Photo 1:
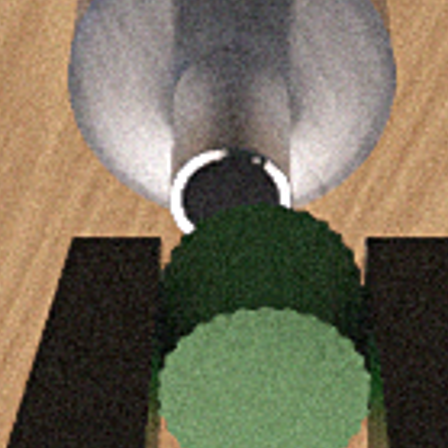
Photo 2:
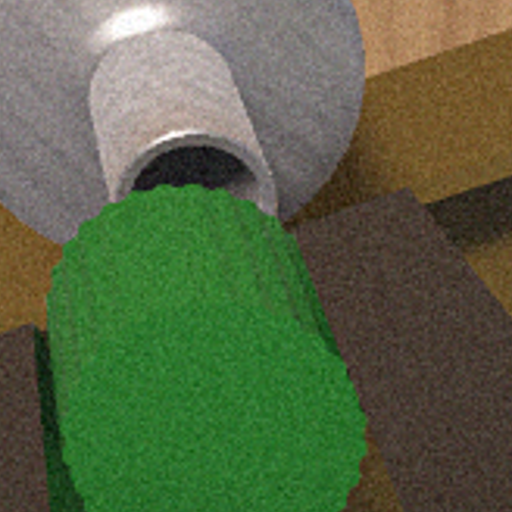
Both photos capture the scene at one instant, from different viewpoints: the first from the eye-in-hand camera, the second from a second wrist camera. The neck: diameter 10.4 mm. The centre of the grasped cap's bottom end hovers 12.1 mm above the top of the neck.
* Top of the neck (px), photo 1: [230, 200]
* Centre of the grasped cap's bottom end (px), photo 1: [261, 285]
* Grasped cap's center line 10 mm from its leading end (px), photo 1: [263, 362]
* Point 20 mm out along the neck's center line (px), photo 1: [229, 339]
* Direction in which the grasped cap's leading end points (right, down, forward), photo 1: [-0.01, -0.47, 0.88]
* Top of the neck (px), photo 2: [195, 206]
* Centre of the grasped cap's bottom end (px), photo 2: [181, 308]
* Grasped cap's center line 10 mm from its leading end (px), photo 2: [203, 398]
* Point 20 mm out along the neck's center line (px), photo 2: [246, 372]
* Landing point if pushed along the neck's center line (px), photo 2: [155, 213]
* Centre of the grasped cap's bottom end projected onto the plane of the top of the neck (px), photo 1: [260, 204]

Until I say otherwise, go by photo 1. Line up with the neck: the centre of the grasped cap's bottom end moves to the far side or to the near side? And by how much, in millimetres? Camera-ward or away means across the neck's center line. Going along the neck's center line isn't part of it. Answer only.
0.5 mm to the near side
